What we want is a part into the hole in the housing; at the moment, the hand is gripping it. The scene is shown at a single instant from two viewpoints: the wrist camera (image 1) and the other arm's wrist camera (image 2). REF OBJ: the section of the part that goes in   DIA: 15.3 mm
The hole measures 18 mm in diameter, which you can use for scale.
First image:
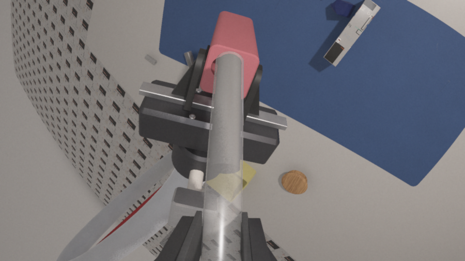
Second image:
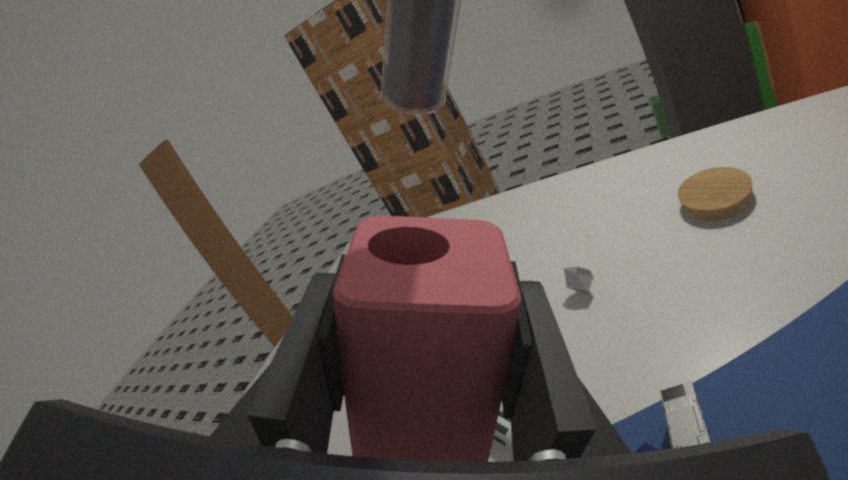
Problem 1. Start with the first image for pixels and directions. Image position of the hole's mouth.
(223, 68)
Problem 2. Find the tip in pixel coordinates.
(229, 60)
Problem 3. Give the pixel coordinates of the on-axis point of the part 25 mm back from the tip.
(227, 96)
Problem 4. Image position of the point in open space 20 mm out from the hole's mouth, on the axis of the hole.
(222, 82)
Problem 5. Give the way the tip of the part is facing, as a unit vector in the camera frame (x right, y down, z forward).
[0.03, -0.88, 0.48]
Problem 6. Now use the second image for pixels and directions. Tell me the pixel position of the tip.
(412, 99)
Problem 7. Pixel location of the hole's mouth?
(408, 244)
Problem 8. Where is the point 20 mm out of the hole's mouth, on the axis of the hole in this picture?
(410, 155)
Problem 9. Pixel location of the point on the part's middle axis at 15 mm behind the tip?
(419, 42)
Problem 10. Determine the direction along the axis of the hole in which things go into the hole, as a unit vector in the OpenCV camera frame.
[-0.03, 0.89, 0.45]
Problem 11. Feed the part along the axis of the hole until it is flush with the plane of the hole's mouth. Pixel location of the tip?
(410, 208)
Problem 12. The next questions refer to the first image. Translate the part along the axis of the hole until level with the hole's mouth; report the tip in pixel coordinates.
(231, 42)
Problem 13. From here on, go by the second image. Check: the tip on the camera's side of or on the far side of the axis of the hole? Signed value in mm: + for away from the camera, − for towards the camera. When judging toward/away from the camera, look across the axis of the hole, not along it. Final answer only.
20.0
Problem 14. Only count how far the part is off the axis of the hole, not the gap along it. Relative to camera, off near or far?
Far
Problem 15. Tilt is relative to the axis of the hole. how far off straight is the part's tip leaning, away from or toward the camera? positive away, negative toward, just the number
+20°
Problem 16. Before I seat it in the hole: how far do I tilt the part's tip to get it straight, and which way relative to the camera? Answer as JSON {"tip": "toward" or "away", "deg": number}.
{"tip": "toward", "deg": 20}
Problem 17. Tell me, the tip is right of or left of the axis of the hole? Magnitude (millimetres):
0.3 mm right
